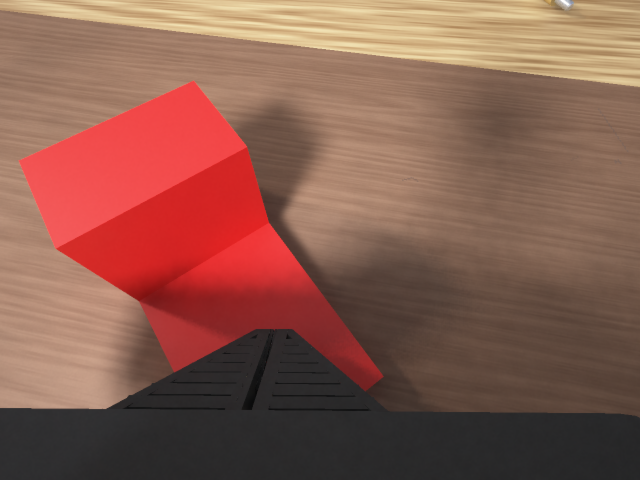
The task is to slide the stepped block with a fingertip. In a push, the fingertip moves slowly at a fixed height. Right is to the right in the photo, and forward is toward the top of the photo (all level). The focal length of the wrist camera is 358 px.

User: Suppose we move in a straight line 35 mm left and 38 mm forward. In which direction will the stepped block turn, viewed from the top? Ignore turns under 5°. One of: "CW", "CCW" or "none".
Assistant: none

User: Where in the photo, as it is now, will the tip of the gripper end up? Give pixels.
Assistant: (188, 231)

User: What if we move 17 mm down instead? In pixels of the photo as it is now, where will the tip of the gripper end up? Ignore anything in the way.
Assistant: (280, 344)

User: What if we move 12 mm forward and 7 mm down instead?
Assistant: (278, 305)
